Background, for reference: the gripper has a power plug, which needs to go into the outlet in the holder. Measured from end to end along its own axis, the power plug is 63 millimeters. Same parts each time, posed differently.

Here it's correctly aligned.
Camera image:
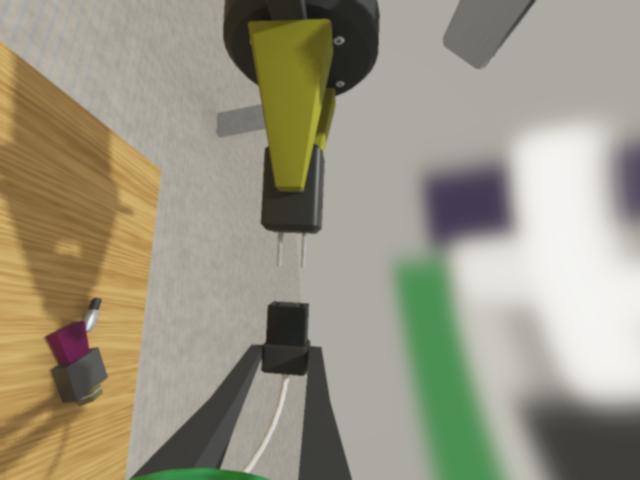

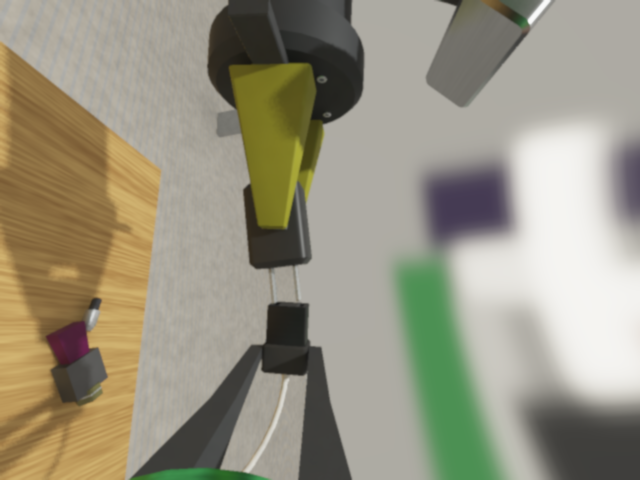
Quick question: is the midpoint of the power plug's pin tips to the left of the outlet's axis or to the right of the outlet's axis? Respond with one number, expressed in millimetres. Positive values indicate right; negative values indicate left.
-1

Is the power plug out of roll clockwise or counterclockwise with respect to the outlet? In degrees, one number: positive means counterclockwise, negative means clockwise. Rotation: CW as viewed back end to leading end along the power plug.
-1

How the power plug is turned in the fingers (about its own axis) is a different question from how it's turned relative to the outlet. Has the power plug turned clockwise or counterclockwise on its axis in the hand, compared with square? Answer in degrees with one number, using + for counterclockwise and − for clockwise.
0

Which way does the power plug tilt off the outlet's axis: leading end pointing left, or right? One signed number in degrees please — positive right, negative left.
+9

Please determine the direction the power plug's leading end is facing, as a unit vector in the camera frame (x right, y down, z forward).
[0.12, 0.99, -0.11]

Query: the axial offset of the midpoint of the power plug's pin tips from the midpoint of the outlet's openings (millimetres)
1 mm

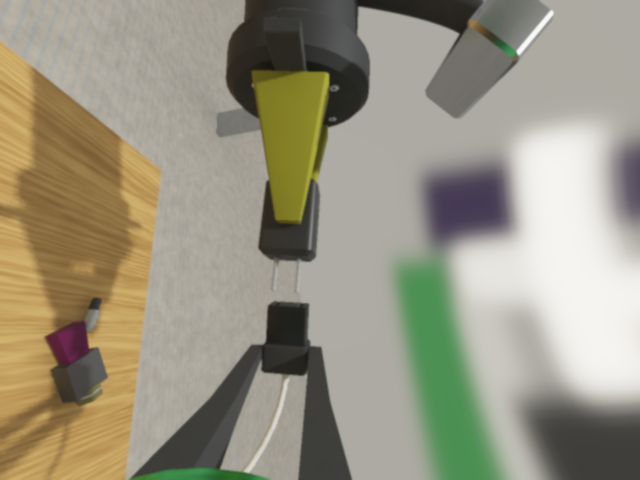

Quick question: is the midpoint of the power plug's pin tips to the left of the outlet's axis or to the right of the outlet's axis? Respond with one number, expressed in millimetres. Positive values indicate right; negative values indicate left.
-3

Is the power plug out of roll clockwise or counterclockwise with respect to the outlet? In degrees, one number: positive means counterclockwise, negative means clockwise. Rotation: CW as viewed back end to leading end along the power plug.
0

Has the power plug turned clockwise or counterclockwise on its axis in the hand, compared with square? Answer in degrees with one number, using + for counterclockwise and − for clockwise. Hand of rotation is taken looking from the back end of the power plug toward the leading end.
-4

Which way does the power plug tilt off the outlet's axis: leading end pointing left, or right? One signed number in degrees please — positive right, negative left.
-2

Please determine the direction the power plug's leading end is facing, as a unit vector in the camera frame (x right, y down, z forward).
[-0.06, 0.97, -0.25]

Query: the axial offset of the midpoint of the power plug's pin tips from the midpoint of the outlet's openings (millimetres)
6 mm

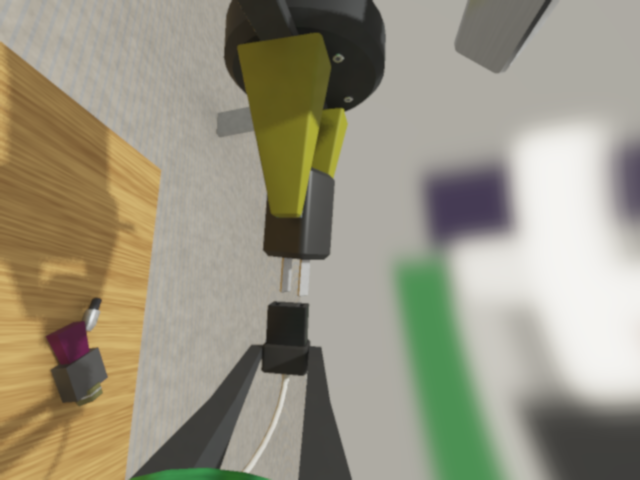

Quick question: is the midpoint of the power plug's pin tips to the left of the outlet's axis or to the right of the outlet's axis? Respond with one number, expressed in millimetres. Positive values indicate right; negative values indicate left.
+2

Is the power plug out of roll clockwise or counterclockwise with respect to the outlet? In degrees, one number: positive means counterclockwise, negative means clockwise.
-34

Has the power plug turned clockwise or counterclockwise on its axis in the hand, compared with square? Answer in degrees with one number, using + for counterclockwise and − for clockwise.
-25

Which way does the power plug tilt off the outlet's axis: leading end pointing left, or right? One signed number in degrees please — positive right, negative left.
-1

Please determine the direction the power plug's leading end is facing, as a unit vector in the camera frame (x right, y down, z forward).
[-0.07, 1.00, -0.03]

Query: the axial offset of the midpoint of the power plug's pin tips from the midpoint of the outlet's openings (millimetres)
6 mm

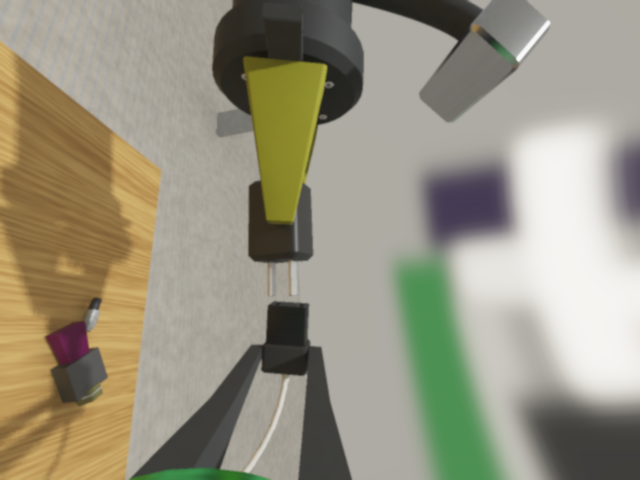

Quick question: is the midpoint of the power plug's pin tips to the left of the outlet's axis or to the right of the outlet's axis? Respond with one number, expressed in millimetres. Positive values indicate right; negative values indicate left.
-4

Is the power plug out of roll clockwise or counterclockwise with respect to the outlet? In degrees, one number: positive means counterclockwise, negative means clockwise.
-17

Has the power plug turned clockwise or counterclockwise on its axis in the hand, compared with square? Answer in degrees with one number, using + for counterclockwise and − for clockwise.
-26

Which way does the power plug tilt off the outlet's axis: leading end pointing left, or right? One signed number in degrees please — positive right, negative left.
+4

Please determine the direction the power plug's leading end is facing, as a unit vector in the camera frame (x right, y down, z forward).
[0.04, 0.98, -0.17]

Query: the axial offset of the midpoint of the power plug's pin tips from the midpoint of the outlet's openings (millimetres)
4 mm

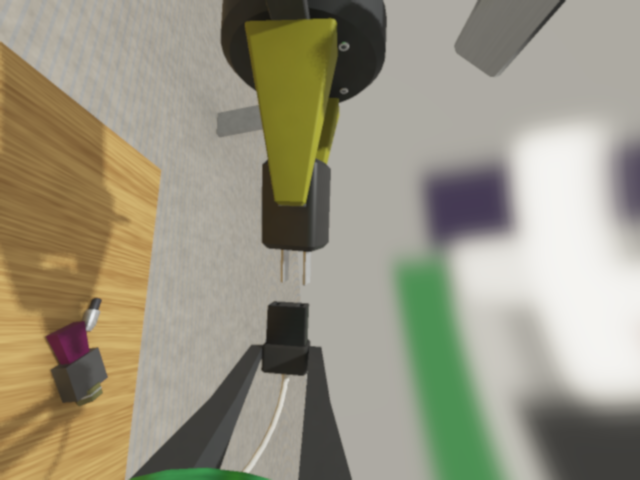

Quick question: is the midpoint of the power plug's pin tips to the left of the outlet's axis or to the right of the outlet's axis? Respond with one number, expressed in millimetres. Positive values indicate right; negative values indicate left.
+3

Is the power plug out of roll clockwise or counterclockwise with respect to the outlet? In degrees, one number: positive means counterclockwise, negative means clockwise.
-16

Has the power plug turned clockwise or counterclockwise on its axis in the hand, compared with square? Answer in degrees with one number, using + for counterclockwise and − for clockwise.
-16

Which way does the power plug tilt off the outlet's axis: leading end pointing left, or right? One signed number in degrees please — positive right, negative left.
+2

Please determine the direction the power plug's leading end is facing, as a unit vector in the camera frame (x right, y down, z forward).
[-0.03, 0.99, 0.11]

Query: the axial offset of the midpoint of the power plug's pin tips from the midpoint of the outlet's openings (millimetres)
11 mm

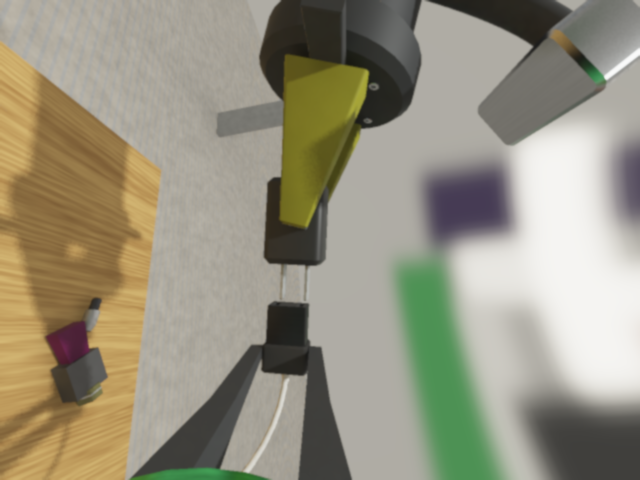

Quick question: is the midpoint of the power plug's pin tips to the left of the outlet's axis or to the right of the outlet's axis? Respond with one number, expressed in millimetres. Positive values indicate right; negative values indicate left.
+3

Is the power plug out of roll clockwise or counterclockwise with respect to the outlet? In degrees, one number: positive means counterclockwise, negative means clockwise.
-3

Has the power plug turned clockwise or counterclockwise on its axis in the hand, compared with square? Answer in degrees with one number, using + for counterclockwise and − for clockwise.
-3

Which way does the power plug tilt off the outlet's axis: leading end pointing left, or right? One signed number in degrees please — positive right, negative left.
0

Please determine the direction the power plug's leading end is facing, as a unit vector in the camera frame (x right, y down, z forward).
[-0.04, 1.00, -0.04]

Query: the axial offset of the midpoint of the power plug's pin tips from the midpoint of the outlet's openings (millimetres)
3 mm
